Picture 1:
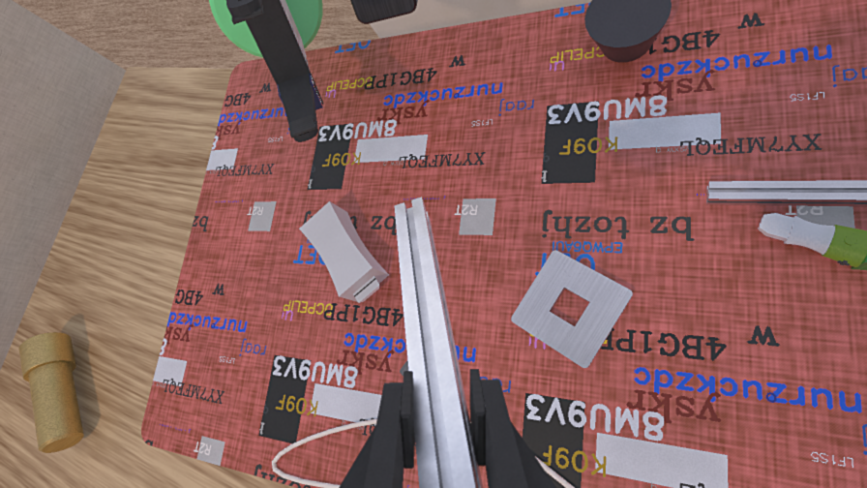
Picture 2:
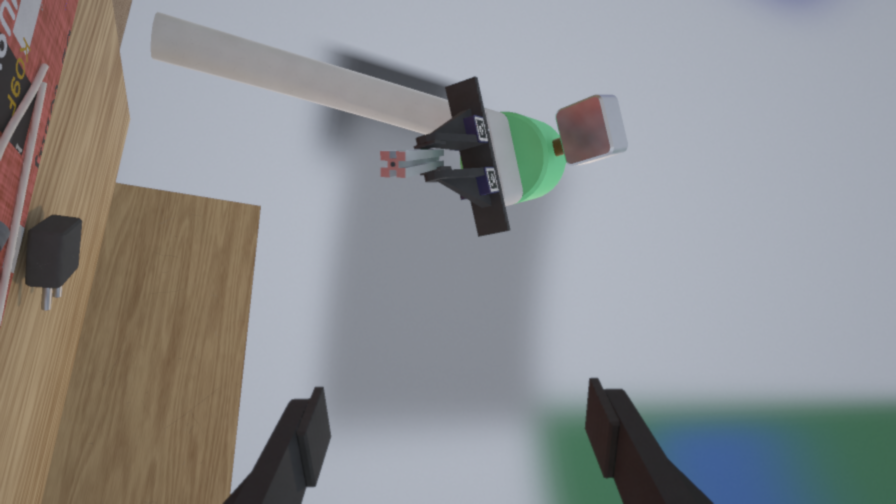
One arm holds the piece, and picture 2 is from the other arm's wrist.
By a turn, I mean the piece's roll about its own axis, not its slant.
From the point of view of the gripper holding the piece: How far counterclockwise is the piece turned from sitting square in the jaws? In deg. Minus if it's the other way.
+15

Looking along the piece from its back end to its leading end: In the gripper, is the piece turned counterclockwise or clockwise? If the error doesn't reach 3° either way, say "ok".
counterclockwise

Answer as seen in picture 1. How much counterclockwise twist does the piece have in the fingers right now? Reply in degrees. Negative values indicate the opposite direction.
+15
